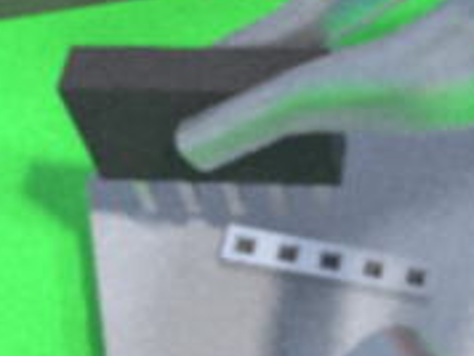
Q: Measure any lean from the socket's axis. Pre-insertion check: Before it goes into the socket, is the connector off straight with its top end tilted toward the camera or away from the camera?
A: Its top end is tilted 3° toward the camera.
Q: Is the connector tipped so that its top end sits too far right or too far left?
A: left
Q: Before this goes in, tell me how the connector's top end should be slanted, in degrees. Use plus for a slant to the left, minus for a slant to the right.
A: -11°
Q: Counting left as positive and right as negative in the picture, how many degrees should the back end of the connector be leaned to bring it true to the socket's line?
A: -11°
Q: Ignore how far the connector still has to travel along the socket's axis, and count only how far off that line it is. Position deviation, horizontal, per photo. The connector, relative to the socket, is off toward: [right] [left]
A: Left
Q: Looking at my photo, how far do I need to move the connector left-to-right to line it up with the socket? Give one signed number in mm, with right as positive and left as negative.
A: +17 mm
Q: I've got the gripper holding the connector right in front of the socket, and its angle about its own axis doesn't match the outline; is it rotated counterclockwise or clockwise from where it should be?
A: It's rotated 3° counterclockwise from where it should be.
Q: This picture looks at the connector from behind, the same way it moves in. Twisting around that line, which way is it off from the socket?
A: Counterclockwise.
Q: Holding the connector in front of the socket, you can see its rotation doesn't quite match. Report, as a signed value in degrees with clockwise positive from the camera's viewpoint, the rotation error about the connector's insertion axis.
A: -3 degrees
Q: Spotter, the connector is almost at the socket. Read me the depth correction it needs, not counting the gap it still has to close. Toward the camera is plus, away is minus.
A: +4 mm
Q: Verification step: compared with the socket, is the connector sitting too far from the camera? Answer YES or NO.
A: YES
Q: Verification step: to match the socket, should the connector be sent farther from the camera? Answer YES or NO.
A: NO
